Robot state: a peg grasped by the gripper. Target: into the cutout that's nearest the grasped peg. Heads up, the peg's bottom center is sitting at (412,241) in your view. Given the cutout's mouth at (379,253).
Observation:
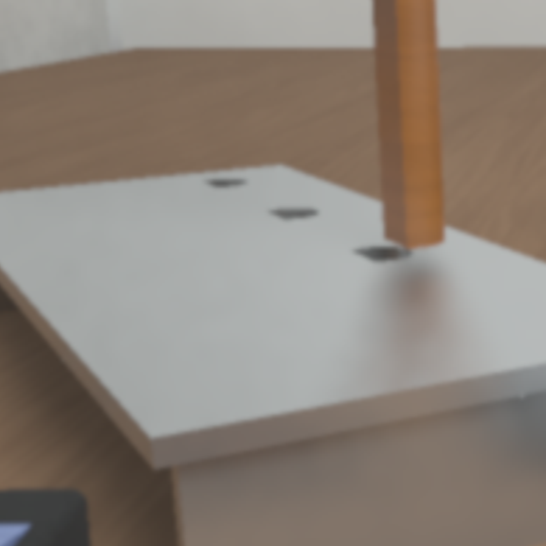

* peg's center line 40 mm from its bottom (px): (402,26)
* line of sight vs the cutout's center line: 77°
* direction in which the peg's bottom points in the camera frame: [0.03, 0.96, 0.29]
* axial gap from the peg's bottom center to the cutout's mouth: 2.9 mm
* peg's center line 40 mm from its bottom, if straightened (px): (406,26)

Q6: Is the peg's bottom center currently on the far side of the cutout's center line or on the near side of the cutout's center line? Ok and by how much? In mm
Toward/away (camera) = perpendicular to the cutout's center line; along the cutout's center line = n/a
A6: Hard to tell from this view: probably between 7.0 mm to the near side and 3.0 mm to the far side. I'd look again from closer, or from another side.

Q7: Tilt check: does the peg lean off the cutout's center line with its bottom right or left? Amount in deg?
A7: right, 1°
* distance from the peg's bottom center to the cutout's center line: 6.9 mm
